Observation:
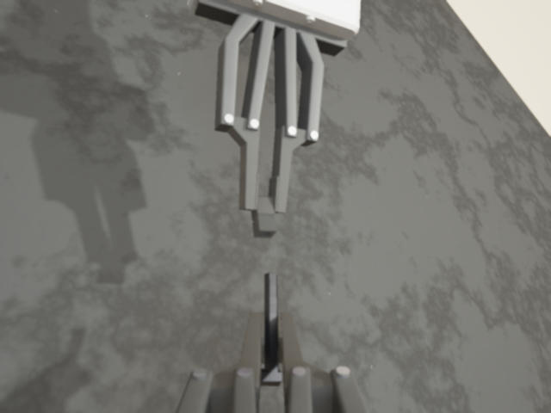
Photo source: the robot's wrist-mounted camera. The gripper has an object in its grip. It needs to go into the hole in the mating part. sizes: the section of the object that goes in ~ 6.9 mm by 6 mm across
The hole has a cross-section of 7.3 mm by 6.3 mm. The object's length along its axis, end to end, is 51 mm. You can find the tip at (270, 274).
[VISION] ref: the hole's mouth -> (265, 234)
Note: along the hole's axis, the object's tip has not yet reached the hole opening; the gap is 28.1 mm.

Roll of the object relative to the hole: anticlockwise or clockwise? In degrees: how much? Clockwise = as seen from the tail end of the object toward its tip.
Hard to tell from this view: probably between 23 degrees clockwise and 12 degrees anticlockwise. A closer look or another angle would help.
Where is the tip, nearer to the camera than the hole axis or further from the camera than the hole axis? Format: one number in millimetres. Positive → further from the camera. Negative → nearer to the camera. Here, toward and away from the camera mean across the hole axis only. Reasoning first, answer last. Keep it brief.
Tip at (270, 274), hole at (265, 234)
Gap along the axis ≈ 28.1 mm
Pushed straight in, it lands at (264, 224)
Its miss has a component of 10.3 px nearer to the camera
Scale that way ≈ 0.73 px/mm
Offset = 10.3 / 0.73 = 14.1 mm
Answer: -14.1
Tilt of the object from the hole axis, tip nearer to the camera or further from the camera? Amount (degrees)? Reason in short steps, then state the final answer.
If it were straight, the object would be seen about 73° from end-on
It's seen about 70° from end-on
Its tail end leans 73 - 70 = 3° nearer to the camera, so its tip points further from the camera
Answer: further, 3 degrees
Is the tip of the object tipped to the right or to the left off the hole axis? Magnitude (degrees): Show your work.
Tip at (270, 274)
50 mm back along its center line: (271, 384)
If it were straight, that would be at (285, 383)
The difference has a component of 13.4 px to the left
At about 2.29 px/mm, that's 13.4 / 2.29 = 5.9 mm
Its tail end leans asin(5.9 / 50) = 7° that way, so its tip points to the right
Answer: right, 7 degrees
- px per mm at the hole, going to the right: 1.7
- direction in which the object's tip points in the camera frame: [-0.01, -0.86, 0.51]
